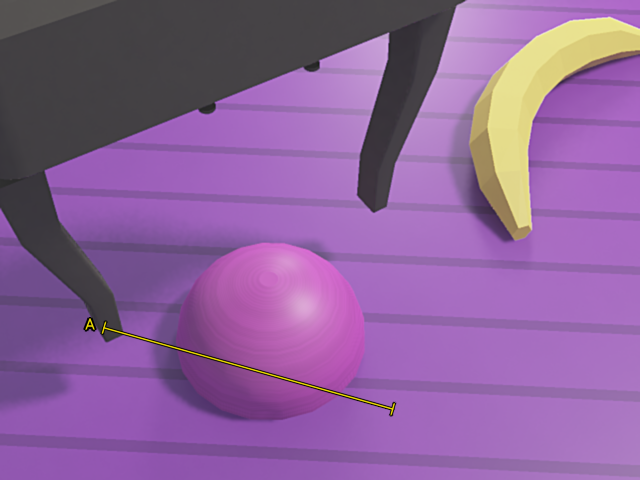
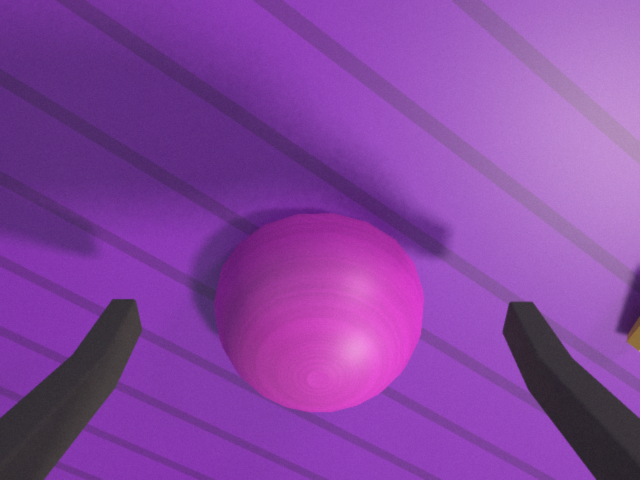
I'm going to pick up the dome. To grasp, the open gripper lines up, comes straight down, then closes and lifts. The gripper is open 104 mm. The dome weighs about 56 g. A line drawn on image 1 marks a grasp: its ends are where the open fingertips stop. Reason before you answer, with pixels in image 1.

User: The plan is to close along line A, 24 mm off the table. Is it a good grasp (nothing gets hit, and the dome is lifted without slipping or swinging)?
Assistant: Open fingertips: (103, 327) and (392, 409)
Way in: clear.
The fingers overlap it by 3 mm from their tips.
They meet a corner or a slope.
That's too steep for friction to hold.
Answer: No.
